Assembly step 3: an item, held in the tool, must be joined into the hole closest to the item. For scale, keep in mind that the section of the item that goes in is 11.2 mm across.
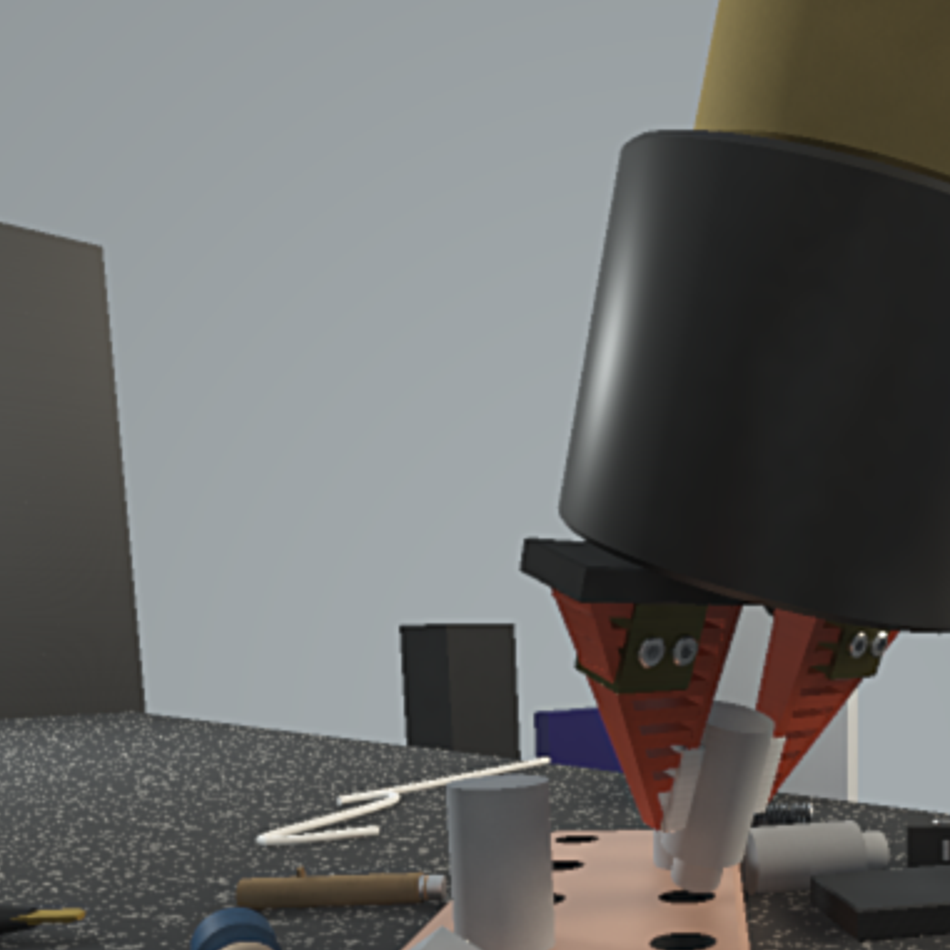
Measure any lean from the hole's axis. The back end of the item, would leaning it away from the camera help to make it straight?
Yes
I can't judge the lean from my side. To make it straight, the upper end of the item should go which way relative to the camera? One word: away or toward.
away
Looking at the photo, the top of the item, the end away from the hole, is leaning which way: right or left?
right
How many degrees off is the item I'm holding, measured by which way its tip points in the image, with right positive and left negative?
-12°
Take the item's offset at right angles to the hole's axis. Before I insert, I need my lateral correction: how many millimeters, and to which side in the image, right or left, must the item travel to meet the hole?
1.8 mm, left
